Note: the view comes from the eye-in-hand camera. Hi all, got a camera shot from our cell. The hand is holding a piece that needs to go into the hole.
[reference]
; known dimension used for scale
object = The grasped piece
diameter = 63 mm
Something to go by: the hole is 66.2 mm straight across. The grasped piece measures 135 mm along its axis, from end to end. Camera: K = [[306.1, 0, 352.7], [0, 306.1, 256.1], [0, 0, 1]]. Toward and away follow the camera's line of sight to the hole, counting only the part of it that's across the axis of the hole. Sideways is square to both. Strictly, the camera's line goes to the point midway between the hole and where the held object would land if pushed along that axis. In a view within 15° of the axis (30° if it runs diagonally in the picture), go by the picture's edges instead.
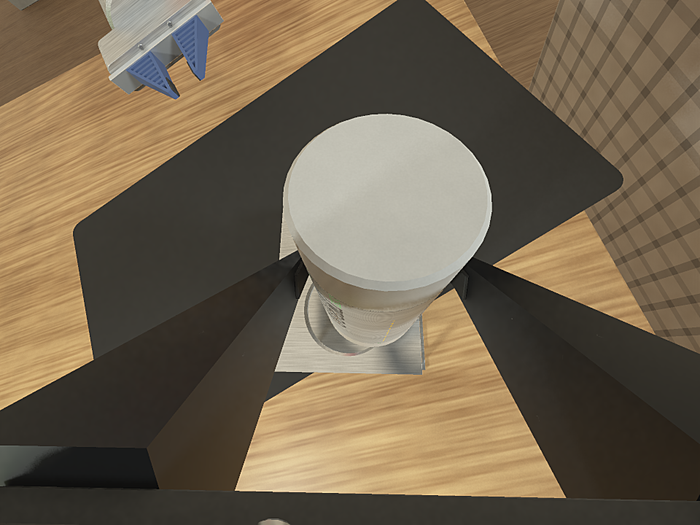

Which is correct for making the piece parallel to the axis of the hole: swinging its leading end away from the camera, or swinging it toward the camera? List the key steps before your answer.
Leading end at [371, 301]
50 mm back along its center line: [374, 278]
If it were straight, that would be at [352, 288]
The difference has a component of 13.5 px toward the camera
At about 1.73 px/mm, that's 13.5 / 1.73 = 7.8 mm
Its tail end leans asin(7.8 / 50) = 9° that way, so its leading end points away from the camera
So: Toward

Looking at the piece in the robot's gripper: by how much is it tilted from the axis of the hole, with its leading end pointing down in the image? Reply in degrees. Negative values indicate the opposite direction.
+12

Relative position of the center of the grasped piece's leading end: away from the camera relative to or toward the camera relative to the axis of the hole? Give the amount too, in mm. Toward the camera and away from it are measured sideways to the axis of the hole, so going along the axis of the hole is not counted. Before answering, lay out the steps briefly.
Leading end at [371, 301], hole at [347, 306]
Gap along the axis ≈ 8.8 mm
Pushed straight in, it lands at [373, 302]
Its miss has a component of 21.2 px toward the camera
Scale that way ≈ 1.31 px/mm
Offset = 21.2 / 1.31 = 16.2 mm
So: Toward, 16.2 mm
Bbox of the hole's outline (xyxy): [306, 264, 391, 352]
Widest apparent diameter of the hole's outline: 90 px
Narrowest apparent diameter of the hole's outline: 84 px
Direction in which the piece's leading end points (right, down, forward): [0.02, 0.39, 0.92]
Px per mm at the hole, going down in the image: 1.4
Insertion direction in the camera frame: [0.26, 0.28, 0.93]
